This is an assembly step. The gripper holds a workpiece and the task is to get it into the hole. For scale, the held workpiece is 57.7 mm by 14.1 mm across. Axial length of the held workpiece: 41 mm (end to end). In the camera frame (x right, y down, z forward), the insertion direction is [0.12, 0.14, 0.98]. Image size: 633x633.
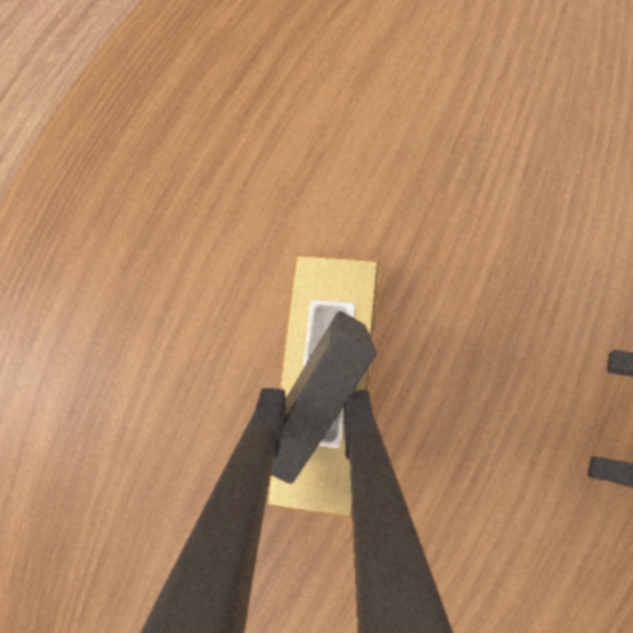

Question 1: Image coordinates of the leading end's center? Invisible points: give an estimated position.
x=317, y=376

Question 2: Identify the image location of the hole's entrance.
x=325, y=372

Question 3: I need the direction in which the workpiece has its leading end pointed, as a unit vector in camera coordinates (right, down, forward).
[0.00, -0.22, 0.98]

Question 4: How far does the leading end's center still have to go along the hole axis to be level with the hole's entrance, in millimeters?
Unclear from nearly end-on: probably 4 to 24 mm. A side view would help.

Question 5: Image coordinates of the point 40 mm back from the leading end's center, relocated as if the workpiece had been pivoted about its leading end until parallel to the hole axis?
x=300, y=370

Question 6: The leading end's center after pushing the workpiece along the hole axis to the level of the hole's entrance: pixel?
x=320, y=377

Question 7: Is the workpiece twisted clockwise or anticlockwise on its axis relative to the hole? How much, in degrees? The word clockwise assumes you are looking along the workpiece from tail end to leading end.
Clockwise, 25°

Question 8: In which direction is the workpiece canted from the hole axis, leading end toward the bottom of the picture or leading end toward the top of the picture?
Up

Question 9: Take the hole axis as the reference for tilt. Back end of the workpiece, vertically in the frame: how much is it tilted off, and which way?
21°, down

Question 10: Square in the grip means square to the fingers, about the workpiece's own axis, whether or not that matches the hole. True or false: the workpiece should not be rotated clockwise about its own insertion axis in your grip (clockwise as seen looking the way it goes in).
True

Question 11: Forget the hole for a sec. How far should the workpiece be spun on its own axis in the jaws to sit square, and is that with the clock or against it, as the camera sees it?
29 degrees against the clock

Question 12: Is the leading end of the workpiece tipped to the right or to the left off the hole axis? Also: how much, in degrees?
Left, 6°

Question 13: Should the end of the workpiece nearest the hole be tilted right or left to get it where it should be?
right

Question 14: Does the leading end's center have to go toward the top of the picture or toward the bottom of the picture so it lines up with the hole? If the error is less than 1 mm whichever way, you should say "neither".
Up
